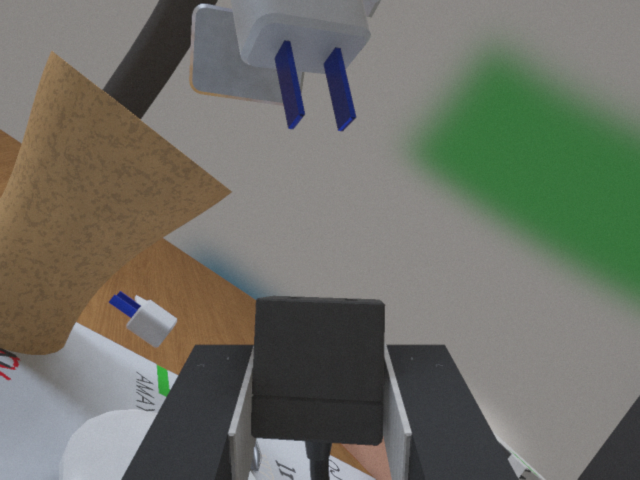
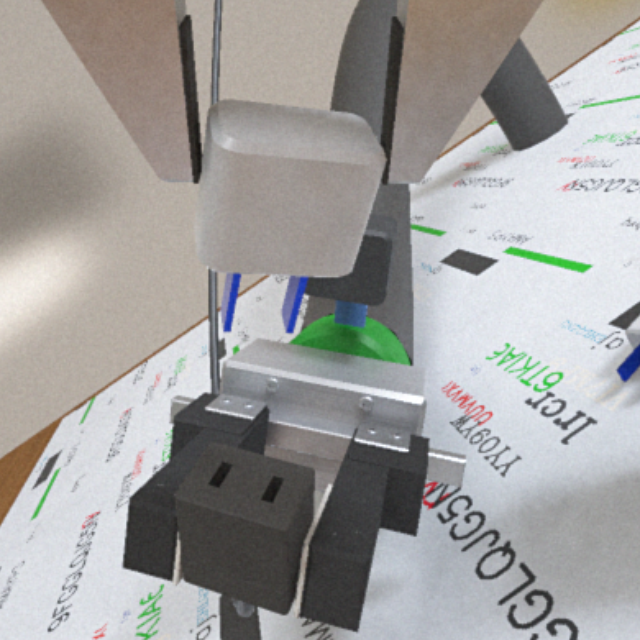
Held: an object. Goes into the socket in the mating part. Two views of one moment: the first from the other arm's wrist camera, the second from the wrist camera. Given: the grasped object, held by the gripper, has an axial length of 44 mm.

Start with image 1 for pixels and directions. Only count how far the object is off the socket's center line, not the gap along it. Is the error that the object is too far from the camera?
No

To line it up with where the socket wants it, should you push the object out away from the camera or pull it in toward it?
Push out

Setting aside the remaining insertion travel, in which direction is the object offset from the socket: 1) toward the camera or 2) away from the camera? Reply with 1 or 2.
1

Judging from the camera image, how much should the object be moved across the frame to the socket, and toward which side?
1.3 mm toward the right

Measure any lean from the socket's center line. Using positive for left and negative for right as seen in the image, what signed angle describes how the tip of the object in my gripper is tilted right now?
-13°

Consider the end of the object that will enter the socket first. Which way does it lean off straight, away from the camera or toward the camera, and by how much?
Toward the camera, 7°

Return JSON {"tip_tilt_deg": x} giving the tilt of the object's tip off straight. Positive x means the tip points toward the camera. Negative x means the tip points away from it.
{"tip_tilt_deg": 7}

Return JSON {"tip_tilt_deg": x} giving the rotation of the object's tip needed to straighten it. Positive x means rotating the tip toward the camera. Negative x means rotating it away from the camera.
{"tip_tilt_deg": -7}
